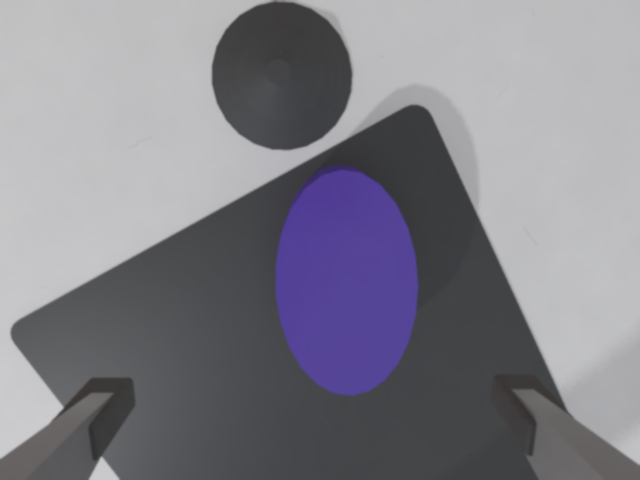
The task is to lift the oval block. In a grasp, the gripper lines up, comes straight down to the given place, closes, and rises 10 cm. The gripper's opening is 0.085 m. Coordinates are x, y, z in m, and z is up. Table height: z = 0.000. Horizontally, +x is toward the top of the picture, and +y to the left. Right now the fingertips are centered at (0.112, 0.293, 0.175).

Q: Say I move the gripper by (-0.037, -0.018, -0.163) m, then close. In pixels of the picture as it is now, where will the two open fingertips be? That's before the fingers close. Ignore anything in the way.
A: (274, 294) and (409, 294)

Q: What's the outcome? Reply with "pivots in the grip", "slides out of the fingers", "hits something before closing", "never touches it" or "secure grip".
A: secure grip

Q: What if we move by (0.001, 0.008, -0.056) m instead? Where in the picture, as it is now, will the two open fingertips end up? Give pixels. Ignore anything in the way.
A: (175, 300) and (408, 299)

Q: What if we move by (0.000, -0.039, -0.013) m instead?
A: (302, 362) and (616, 360)

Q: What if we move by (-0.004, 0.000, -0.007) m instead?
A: (147, 391) and (478, 388)

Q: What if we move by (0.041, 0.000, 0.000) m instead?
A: (116, 221) and (508, 221)

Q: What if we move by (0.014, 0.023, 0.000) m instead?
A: (28, 338) and (397, 336)

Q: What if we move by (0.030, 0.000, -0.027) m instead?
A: (163, 241) and (462, 240)

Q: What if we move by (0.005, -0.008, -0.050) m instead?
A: (214, 297) and (456, 295)

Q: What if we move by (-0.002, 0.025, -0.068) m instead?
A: (142, 297) and (359, 296)
